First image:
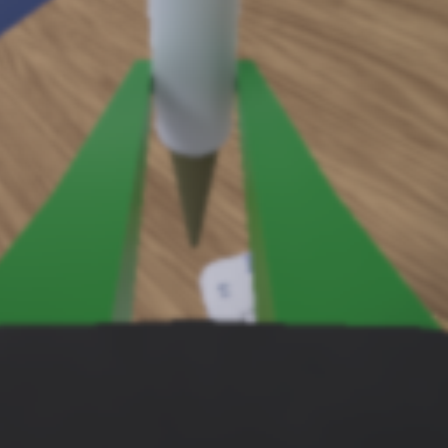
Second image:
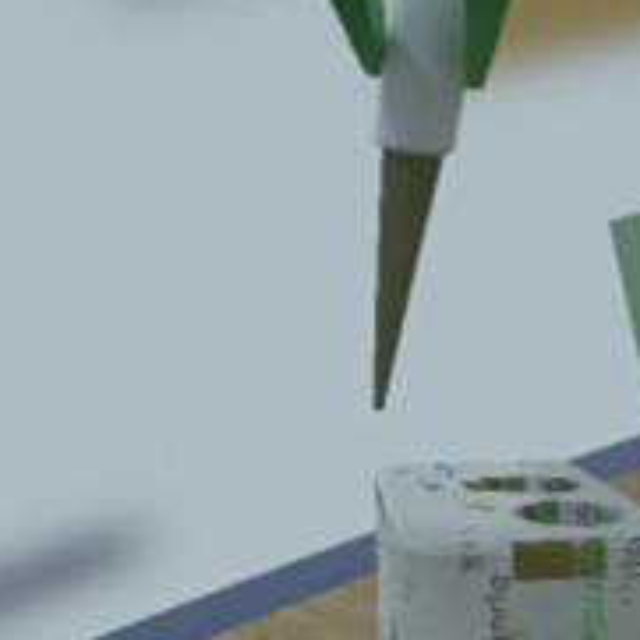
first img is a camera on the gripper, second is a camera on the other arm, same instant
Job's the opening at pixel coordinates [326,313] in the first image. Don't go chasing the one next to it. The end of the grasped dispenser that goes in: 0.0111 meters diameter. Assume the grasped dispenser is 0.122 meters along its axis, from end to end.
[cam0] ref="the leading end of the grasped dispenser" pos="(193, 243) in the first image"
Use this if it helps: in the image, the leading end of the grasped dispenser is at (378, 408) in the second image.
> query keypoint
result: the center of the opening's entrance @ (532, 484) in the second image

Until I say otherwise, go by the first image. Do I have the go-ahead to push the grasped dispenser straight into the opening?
No. Swing the grasped dispenser's tail end 7.9° left and 14.5° away from the camera, pivoting on its leading end. Move the grasped dispenser 27 mm right and 19 mm toward the camera. Then push it straight in.
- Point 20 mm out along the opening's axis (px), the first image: (321, 260)
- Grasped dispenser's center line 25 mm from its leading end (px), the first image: (194, 191)
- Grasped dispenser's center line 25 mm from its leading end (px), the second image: (394, 282)
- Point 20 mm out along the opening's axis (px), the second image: (534, 368)
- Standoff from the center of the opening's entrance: 11 mm
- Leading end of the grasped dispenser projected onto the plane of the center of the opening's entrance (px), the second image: (379, 466)
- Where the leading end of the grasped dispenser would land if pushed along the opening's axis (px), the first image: (201, 272)
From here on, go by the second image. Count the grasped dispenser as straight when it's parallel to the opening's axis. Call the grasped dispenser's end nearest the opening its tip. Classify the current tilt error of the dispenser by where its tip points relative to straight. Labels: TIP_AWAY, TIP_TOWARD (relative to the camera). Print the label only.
TIP_AWAY
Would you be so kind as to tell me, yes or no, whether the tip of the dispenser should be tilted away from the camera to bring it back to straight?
No
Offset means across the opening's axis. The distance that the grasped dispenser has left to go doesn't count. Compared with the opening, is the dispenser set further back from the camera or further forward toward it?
Further back
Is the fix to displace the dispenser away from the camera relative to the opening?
No
